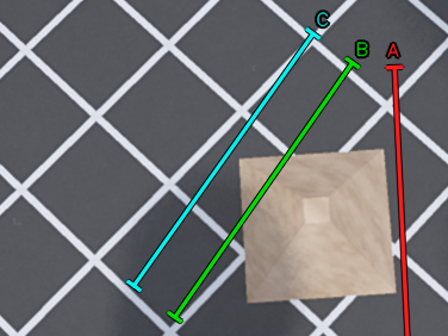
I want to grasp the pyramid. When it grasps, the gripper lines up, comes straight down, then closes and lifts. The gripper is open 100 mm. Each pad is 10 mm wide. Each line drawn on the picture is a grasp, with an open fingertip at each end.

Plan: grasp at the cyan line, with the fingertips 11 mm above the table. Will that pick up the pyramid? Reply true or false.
false
